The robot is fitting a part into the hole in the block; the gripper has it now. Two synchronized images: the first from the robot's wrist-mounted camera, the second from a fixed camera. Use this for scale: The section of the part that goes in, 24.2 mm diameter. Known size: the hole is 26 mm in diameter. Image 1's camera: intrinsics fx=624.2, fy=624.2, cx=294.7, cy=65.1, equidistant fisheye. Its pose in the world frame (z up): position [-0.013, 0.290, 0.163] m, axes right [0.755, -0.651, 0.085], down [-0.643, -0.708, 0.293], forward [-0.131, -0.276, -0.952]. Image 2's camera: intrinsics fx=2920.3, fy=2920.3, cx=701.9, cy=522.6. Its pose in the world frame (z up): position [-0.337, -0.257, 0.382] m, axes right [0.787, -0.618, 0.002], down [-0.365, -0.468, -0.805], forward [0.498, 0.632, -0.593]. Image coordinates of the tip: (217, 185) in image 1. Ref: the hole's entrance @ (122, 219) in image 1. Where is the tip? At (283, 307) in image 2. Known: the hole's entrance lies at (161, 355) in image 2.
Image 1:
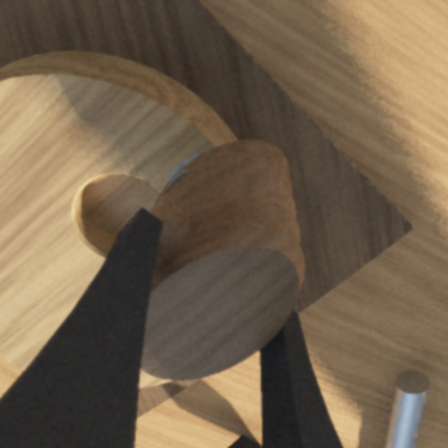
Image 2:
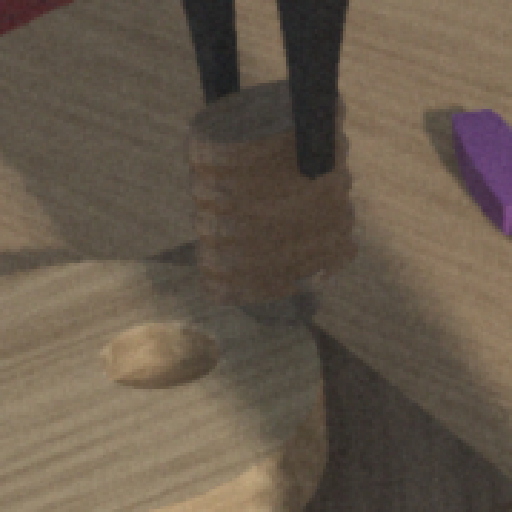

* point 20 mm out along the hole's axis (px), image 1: (108, 263)
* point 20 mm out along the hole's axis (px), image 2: (151, 279)
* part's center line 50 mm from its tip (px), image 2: (263, 110)
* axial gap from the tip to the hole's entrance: 5.4 mm
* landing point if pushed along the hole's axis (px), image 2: (285, 327)
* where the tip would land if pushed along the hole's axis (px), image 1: (218, 174)

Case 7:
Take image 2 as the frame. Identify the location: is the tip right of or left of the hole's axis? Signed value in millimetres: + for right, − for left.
28.1

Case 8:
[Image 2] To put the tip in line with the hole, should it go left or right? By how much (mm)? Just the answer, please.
left, 28.1 mm

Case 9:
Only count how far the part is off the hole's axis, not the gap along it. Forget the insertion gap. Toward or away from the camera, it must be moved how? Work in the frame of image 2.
Toward the camera

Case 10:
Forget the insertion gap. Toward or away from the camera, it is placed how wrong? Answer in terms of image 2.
Too far away from the camera

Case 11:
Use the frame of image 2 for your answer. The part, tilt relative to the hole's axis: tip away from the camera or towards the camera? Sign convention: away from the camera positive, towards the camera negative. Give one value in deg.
0

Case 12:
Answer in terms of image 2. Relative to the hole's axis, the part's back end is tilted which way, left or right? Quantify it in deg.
0 deg
